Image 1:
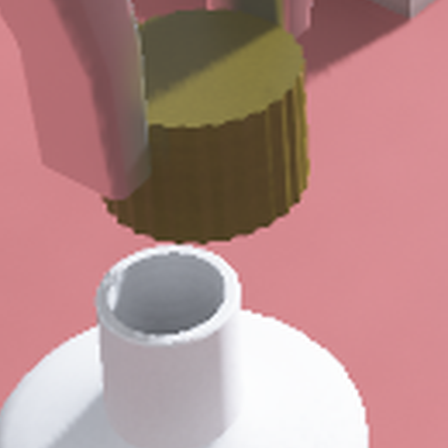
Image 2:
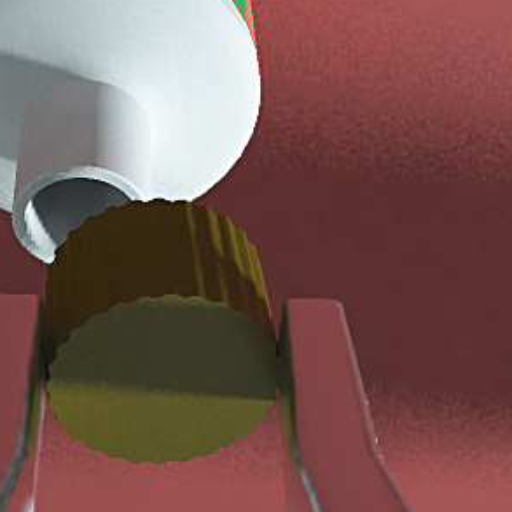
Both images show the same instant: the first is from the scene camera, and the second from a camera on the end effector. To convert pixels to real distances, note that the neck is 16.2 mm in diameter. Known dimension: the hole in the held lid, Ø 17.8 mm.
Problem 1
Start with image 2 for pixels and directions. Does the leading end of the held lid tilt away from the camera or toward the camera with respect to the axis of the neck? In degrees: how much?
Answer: 4° away
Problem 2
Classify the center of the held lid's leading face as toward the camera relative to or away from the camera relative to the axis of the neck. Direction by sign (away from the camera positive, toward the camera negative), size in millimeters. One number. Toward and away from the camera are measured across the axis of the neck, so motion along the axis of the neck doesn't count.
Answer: 0
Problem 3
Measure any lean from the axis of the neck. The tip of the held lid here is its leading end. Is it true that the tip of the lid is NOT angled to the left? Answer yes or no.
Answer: no
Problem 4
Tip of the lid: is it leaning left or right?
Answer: Left.
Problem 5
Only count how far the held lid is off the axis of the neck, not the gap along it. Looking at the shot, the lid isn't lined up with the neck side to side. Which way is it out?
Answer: Right
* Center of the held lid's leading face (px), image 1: (205, 179)
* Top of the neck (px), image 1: (167, 292)
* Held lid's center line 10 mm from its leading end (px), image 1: (200, 106)
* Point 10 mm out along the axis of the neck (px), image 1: (162, 226)
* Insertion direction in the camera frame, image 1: [-0.03, 0.86, 0.51]
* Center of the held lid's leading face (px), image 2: (153, 284)
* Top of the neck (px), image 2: (81, 221)
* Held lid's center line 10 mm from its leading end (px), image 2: (160, 346)
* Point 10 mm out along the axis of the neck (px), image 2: (79, 282)
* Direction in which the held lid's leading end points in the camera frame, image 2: [-0.08, -0.60, 0.80]
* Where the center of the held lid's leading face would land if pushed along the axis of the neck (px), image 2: (152, 219)
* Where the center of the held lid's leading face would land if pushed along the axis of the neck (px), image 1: (209, 249)
